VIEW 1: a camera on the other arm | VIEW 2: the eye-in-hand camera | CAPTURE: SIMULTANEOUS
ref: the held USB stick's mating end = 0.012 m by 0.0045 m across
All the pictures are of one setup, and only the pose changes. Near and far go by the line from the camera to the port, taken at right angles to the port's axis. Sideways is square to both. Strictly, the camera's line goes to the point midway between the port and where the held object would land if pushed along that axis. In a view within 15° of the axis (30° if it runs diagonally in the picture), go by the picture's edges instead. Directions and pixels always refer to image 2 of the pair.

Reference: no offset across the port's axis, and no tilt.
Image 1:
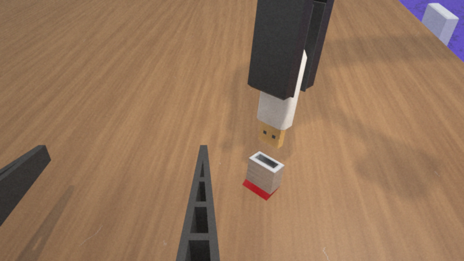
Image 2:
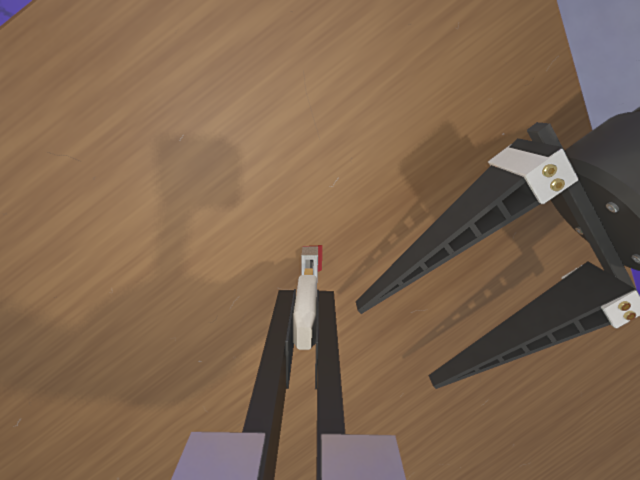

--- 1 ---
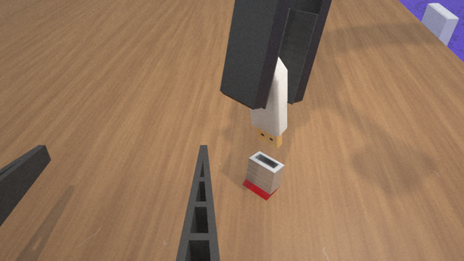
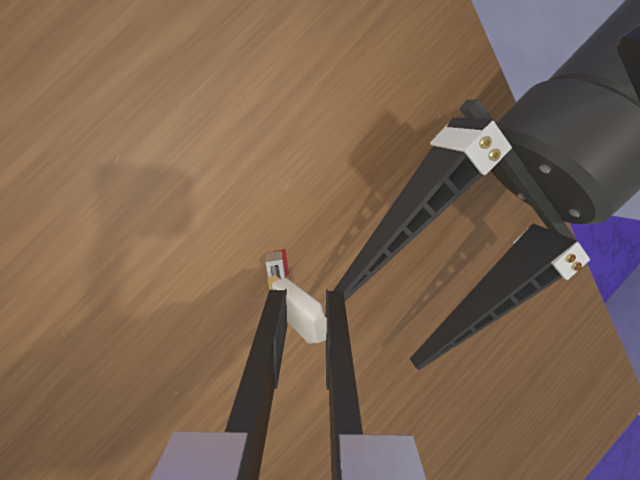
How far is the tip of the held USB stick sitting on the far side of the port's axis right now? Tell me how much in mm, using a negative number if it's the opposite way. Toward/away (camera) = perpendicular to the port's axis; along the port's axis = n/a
1

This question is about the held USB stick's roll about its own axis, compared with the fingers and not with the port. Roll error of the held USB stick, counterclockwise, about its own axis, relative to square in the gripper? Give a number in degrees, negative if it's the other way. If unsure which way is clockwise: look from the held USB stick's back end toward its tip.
9

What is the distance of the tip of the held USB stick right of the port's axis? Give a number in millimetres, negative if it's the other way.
-2
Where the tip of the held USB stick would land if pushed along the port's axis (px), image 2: (272,278)

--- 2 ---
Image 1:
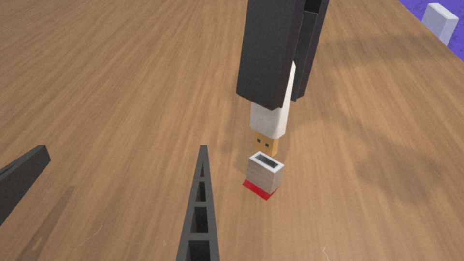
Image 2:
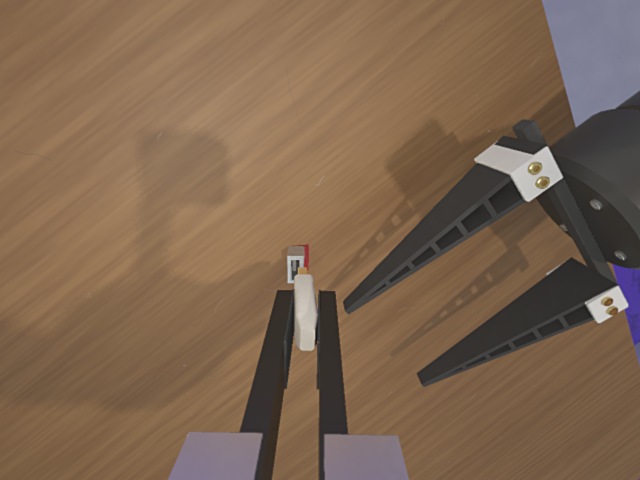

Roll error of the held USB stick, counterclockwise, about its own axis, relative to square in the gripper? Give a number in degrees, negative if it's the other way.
-2

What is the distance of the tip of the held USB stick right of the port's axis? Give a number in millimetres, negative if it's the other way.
4
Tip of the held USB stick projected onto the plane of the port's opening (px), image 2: (302,270)

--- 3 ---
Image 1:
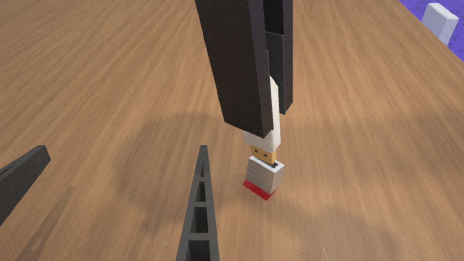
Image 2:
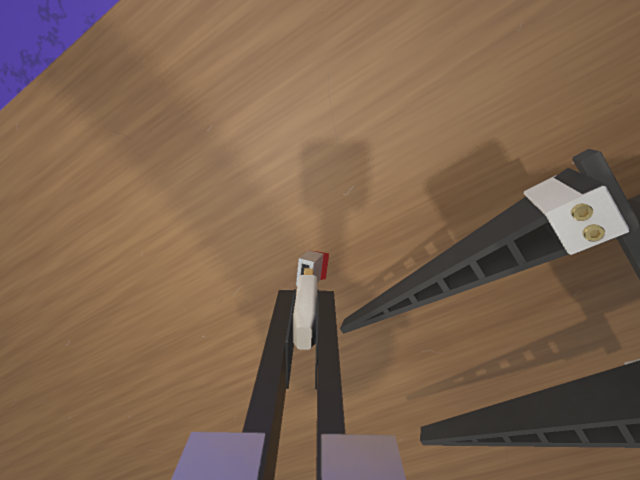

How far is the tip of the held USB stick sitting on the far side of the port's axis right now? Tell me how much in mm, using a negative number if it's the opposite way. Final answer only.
-3

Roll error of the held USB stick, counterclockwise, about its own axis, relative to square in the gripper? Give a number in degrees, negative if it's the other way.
0

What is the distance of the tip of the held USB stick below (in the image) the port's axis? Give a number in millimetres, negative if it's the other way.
3
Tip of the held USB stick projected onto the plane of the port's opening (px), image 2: (312,275)
